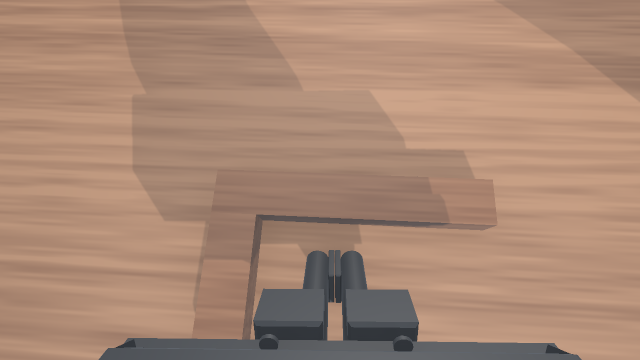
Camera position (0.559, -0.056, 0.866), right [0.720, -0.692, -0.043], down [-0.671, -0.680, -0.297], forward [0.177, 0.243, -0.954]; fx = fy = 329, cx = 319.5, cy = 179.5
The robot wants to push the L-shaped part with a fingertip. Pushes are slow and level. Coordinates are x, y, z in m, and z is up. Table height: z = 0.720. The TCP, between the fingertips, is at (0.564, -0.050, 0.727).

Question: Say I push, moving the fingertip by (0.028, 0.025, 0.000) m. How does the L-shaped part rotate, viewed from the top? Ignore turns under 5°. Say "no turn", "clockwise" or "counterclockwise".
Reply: counterclockwise

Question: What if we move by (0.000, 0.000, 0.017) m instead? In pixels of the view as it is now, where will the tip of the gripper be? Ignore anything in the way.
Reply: (334, 259)

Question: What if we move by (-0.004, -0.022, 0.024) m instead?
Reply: (372, 317)

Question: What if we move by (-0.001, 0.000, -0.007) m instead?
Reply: (332, 265)
